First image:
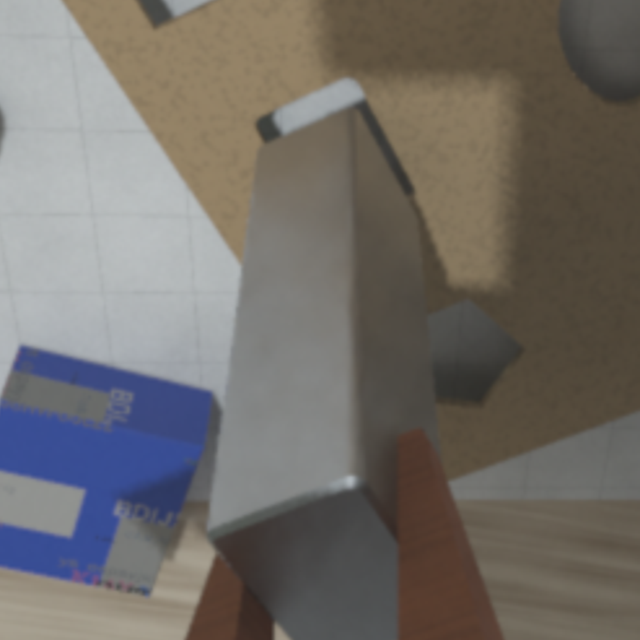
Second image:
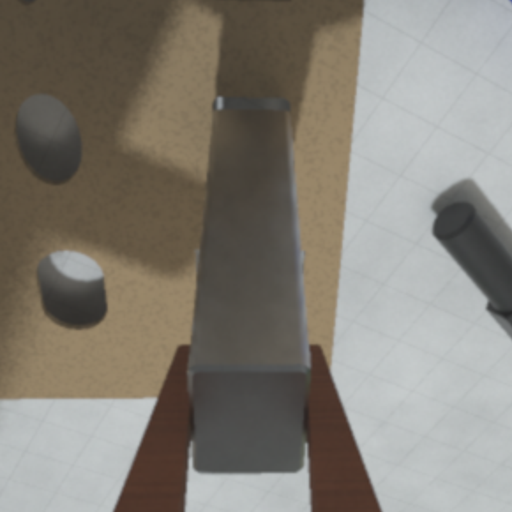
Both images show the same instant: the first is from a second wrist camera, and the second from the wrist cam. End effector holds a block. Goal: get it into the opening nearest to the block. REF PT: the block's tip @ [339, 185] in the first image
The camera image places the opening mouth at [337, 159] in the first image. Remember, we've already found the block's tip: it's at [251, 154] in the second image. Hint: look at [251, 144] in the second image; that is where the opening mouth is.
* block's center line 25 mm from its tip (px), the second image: [250, 210]
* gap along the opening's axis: 7.2 mm
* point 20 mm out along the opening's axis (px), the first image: [336, 220]
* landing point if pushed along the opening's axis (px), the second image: [251, 140]
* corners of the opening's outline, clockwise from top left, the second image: [211, 96], [290, 98], [287, 188], [214, 187]
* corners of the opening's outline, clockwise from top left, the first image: [250, 121], [352, 74], [419, 196], [322, 238]
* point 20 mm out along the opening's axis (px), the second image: [250, 185]
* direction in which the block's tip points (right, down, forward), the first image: [-0.05, -0.56, 0.83]
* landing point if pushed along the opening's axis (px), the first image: [339, 165]
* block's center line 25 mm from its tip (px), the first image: [338, 267]

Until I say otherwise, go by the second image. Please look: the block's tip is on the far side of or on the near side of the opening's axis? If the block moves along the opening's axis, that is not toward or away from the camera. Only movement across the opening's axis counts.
near side

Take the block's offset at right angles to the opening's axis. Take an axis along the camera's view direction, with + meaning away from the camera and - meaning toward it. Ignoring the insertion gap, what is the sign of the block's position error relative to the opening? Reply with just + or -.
-

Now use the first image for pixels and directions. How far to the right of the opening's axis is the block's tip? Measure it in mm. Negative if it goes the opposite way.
0.4

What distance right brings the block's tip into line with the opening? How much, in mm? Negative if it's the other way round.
-0.4
